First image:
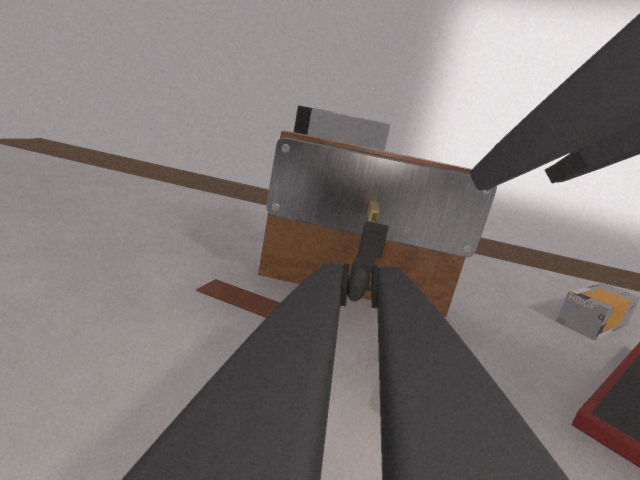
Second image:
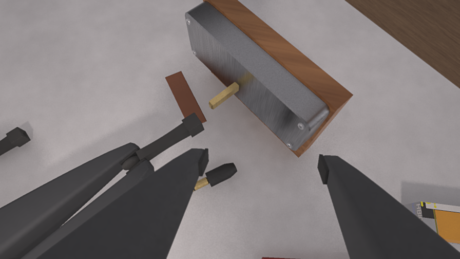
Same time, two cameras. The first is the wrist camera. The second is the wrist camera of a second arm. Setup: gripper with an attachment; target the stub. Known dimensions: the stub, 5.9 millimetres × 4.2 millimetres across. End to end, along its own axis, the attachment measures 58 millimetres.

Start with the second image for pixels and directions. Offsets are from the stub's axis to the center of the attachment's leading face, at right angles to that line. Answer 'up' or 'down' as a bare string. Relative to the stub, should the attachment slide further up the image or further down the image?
up
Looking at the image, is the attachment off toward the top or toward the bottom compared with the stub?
It's off toward the bottom of the image.
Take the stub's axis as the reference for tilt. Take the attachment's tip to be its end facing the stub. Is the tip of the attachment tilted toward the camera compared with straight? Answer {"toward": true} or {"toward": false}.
{"toward": true}
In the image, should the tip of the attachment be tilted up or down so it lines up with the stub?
up
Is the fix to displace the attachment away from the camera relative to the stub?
No
